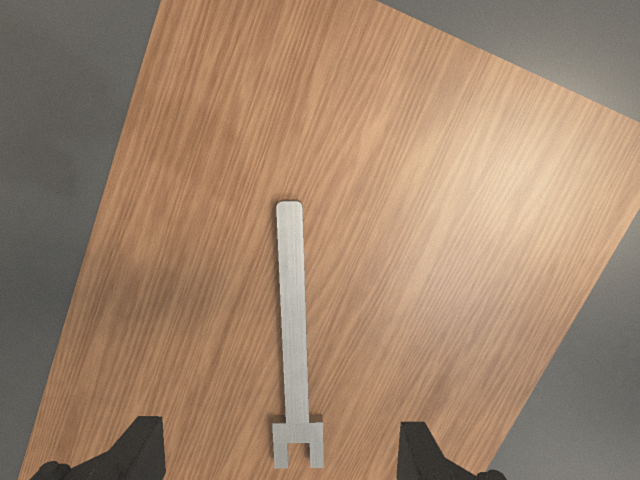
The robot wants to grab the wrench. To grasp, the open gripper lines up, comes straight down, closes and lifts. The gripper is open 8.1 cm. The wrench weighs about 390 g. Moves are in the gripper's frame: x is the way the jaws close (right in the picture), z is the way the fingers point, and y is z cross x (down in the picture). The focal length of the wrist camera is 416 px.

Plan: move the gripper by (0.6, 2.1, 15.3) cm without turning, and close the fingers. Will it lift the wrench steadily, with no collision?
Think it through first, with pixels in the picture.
Open fingertips: (251, 320) and (364, 323)
Their height above the table: 2.5 cm
Way in: clear.
Between the pads: nothing. They close 1.5 cm short of it.
Answer: No.
